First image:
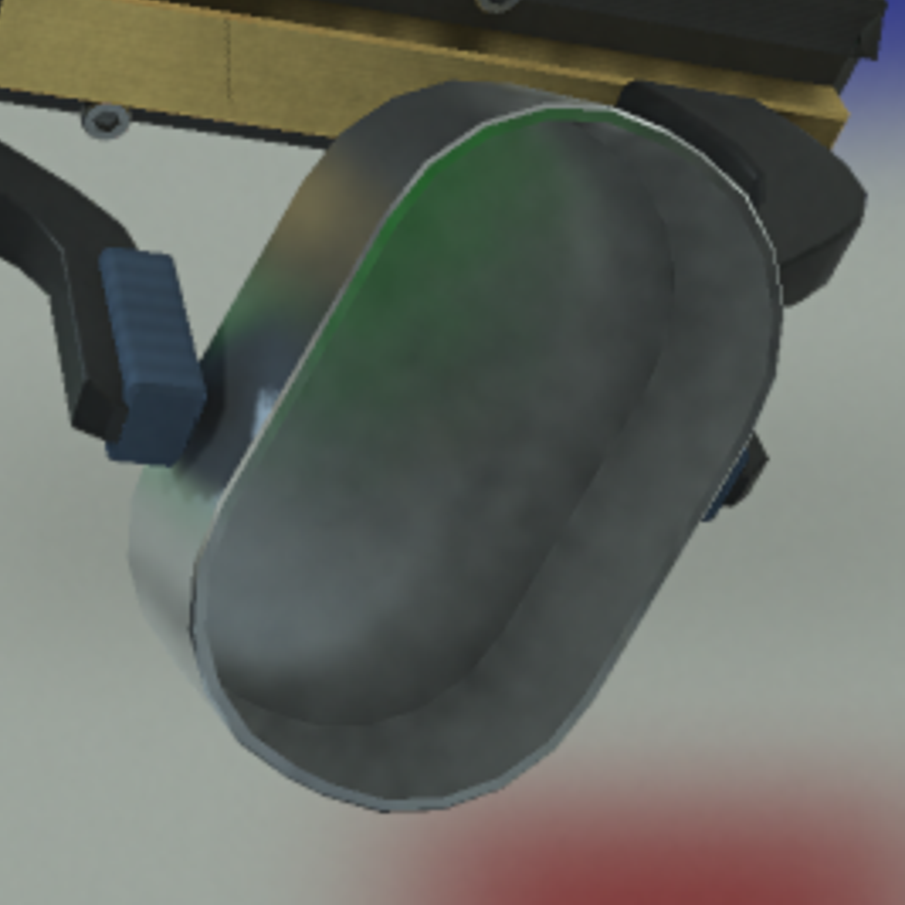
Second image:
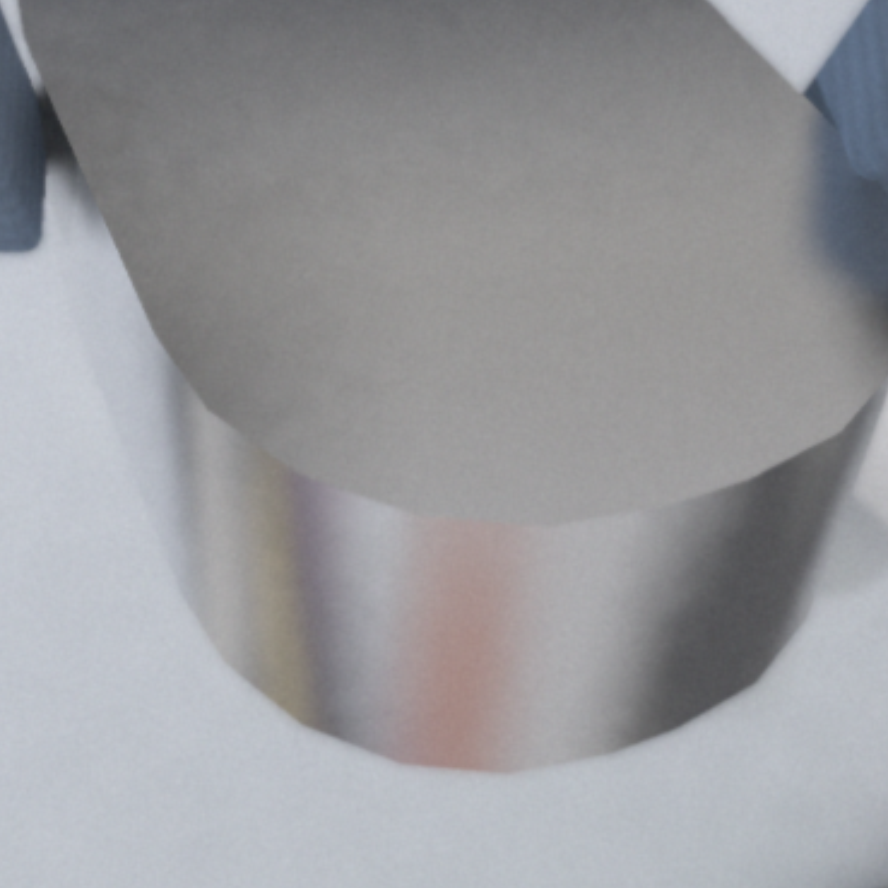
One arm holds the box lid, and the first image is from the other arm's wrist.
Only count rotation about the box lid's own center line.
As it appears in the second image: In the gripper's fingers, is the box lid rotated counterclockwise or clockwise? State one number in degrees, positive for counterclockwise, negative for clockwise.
21.2
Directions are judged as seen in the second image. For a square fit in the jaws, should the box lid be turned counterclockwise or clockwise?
clockwise
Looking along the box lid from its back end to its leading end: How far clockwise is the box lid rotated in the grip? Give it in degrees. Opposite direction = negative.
-21.2
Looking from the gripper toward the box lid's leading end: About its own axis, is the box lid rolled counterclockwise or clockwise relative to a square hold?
counterclockwise
